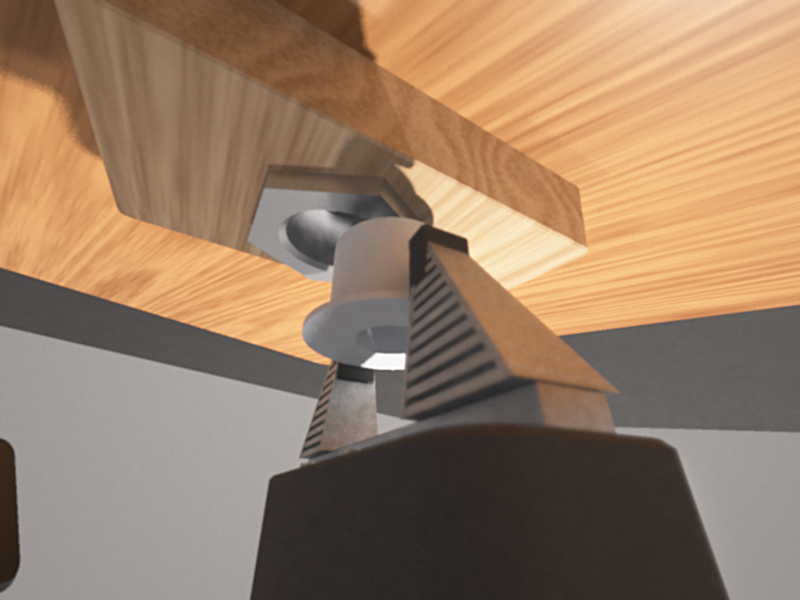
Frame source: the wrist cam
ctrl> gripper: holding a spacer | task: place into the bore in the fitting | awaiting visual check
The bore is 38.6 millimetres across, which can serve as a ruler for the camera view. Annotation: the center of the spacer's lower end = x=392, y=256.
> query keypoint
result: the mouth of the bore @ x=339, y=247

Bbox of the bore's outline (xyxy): [284, 213, 391, 272]
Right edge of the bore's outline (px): x=391, y=255
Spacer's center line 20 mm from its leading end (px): x=392, y=308
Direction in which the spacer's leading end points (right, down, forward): [0.00, -0.87, 0.49]
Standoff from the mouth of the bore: 0.0061 m
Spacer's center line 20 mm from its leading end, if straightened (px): x=386, y=311
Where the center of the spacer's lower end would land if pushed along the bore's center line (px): x=394, y=241
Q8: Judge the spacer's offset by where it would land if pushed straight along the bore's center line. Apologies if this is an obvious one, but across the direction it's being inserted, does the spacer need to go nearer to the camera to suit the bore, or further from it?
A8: further
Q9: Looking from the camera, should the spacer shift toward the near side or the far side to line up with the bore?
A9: Far side
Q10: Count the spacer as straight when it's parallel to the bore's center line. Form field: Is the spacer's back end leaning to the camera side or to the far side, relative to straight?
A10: The back end leans 6° to the camera side.
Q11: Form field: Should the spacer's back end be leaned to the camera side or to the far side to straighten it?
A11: The back end should be leaned 6° to the far side.
